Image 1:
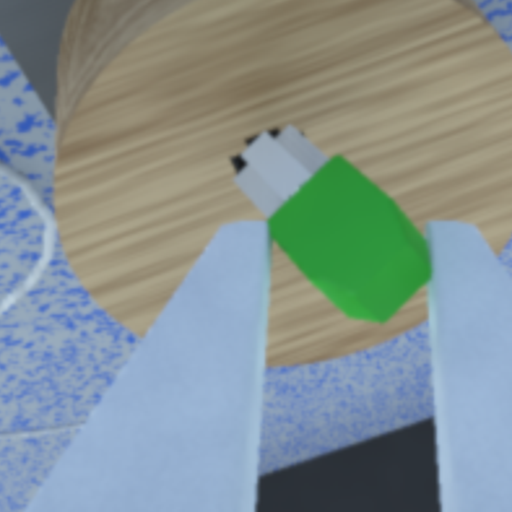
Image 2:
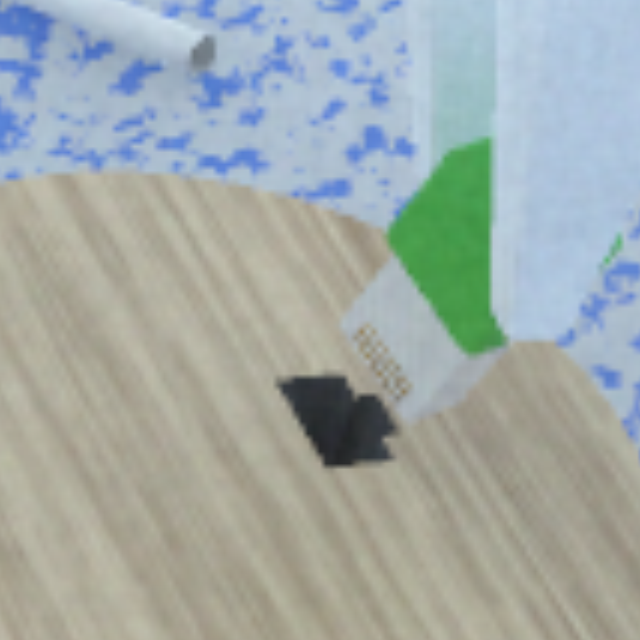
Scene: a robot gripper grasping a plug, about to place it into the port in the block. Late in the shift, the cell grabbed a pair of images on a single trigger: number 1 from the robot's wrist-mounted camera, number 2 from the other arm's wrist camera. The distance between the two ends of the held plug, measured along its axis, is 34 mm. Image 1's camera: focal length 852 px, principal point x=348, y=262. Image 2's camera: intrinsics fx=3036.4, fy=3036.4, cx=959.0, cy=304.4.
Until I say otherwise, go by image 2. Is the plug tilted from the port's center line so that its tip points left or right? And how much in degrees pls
12.5 degrees left
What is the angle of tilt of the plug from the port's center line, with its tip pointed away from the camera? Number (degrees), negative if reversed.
12.8
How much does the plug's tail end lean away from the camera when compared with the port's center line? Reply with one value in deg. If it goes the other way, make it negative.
-12.8
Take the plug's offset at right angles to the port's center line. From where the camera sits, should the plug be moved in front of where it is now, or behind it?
in front
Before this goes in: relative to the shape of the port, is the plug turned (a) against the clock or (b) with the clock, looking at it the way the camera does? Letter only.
a
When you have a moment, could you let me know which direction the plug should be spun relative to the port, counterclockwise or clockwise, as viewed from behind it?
Clockwise
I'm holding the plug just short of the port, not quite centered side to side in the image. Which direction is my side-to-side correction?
Leftward.
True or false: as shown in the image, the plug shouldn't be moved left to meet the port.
False
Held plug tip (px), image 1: x=273, y=164
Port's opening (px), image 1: x=273, y=161
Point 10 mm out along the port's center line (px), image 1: x=284, y=200
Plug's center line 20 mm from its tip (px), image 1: x=338, y=228
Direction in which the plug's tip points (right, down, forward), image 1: [-0.49, -0.50, 0.71]
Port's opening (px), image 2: x=334, y=420
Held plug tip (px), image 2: x=398, y=364
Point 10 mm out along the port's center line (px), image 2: x=363, y=340
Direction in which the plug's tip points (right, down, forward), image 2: [-0.54, 0.52, 0.66]
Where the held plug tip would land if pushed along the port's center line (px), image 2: x=378, y=417
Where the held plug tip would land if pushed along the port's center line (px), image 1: x=266, y=139
